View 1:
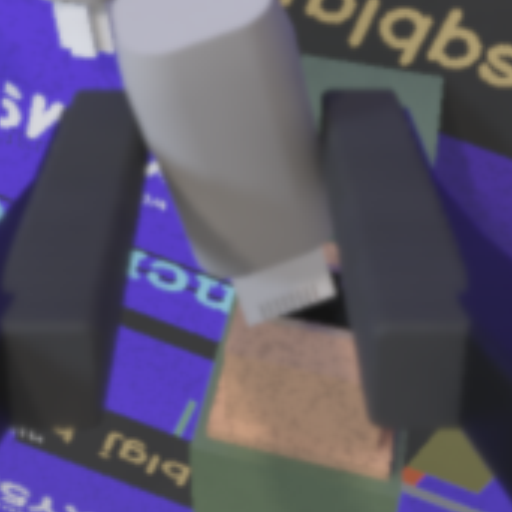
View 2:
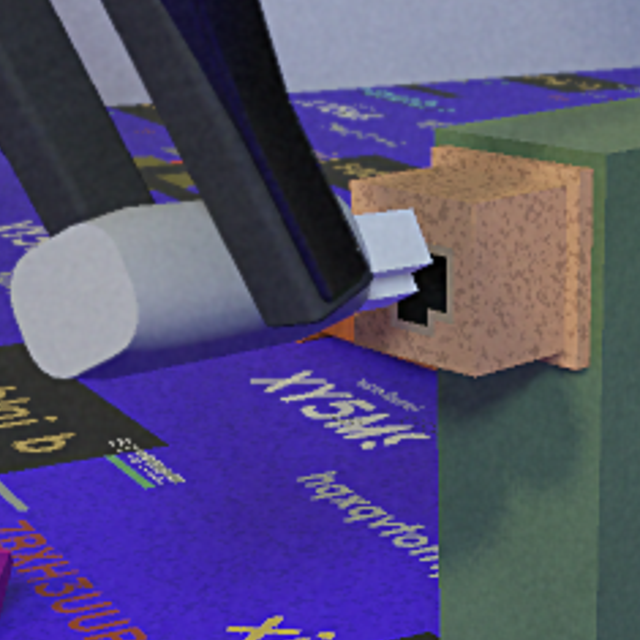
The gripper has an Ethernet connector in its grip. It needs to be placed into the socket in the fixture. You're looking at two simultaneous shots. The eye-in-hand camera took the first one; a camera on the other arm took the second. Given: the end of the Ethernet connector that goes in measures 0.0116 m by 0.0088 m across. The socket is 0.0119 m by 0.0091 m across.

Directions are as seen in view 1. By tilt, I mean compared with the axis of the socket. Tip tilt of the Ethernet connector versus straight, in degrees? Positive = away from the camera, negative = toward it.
+4°

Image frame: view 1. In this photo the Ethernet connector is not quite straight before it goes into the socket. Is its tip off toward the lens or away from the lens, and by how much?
Away from the lens, 4°

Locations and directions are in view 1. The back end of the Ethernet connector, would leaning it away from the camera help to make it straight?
Yes

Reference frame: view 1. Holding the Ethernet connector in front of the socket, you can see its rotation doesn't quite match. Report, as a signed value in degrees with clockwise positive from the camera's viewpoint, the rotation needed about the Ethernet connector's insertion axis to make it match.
+29 degrees

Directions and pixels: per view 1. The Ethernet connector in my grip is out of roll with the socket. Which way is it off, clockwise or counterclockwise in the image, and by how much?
Counterclockwise, by 29°.

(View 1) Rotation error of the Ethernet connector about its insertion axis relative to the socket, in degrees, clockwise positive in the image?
-29

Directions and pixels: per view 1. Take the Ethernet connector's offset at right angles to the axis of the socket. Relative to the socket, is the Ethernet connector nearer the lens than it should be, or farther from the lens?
Nearer

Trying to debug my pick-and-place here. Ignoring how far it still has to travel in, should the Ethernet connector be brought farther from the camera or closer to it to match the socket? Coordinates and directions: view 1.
Farther

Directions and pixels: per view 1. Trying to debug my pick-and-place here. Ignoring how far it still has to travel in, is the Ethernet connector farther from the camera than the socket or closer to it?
Closer

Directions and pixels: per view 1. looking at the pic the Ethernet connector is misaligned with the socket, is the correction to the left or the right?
to the right

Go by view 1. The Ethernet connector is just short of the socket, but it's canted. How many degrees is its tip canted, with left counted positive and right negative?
-12°

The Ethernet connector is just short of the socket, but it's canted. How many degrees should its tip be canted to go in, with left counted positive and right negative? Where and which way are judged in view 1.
+12°
